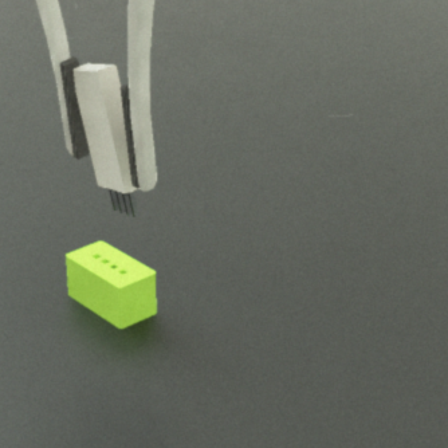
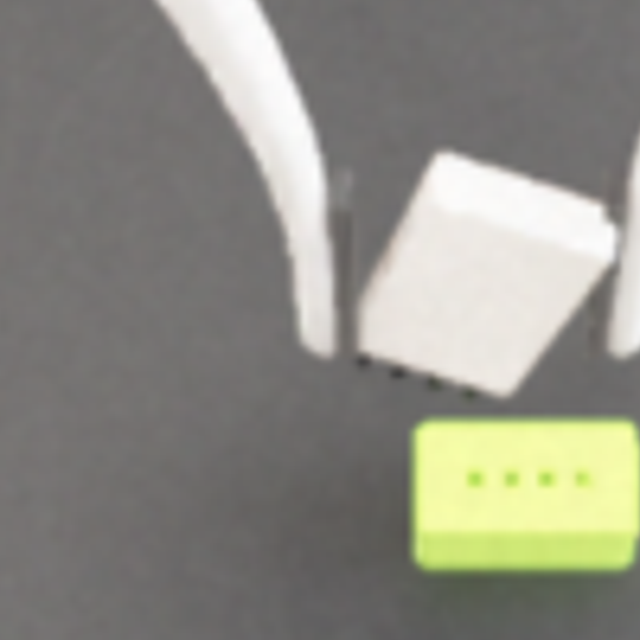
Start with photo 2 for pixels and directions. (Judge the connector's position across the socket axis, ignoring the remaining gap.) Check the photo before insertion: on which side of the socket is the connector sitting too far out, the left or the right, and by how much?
The left, 11.2 mm
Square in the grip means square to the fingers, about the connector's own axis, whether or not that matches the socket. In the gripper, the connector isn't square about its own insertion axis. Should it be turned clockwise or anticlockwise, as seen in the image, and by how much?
anticlockwise, 11.4°
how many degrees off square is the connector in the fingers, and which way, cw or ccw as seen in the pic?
11.4° cw
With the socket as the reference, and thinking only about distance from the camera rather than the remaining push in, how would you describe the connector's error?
Further from the camera than the target
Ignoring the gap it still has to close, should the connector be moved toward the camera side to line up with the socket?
Yes
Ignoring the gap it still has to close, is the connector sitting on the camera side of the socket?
No
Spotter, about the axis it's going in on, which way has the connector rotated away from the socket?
Clockwise
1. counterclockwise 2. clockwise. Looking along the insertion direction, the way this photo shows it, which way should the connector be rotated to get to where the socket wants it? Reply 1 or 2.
1
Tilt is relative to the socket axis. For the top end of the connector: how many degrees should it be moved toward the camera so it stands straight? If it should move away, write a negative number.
+2.3°
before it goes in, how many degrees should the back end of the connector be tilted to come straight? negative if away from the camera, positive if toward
+2.3°
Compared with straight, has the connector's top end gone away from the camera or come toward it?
Away
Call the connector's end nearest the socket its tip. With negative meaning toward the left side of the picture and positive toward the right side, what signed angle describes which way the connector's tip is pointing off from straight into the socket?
-15.6°
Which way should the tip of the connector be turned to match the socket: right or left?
Right
